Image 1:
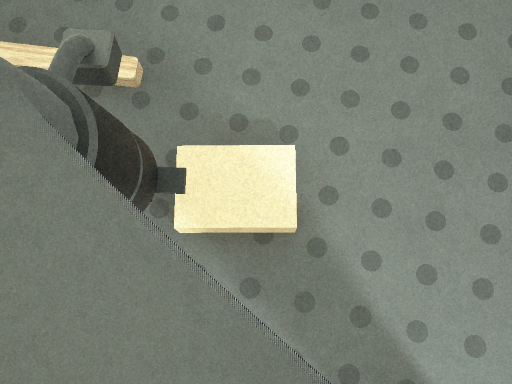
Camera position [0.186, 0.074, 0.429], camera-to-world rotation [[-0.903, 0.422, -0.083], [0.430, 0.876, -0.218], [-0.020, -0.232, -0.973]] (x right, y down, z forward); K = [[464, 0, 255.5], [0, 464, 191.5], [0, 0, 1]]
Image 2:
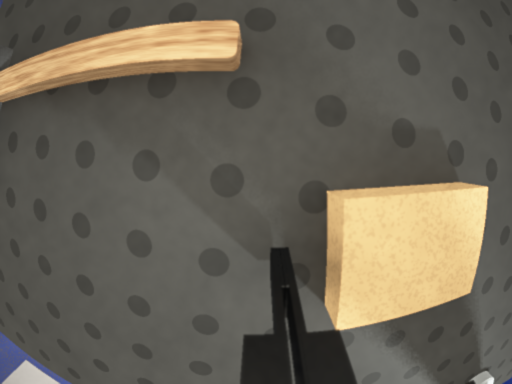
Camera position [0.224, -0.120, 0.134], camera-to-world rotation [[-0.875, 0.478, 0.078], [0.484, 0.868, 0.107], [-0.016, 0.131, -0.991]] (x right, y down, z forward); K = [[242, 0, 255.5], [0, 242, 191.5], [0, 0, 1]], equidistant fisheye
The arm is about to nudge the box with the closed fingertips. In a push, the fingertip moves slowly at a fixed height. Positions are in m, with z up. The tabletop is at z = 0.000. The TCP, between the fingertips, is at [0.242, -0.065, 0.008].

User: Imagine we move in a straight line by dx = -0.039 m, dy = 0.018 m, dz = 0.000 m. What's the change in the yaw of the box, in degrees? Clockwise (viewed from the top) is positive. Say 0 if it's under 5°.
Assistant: 0

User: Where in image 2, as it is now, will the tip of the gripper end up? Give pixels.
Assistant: [351, 254]

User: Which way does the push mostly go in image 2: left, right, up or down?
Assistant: right

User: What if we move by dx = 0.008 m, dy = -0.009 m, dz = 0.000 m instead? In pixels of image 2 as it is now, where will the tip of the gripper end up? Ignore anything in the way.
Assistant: [259, 256]

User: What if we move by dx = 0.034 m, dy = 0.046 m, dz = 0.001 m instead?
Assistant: [264, 338]

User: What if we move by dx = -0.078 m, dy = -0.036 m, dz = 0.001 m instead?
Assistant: [370, 139]

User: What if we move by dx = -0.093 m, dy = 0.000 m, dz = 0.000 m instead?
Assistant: [412, 183]
